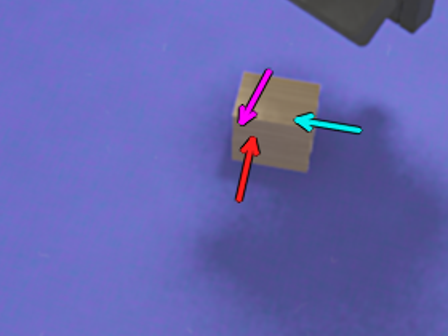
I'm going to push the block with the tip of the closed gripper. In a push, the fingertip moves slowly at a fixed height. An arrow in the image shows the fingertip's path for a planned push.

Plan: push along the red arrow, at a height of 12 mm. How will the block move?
It slides, and turns clockwise by about 30° (seen from above).
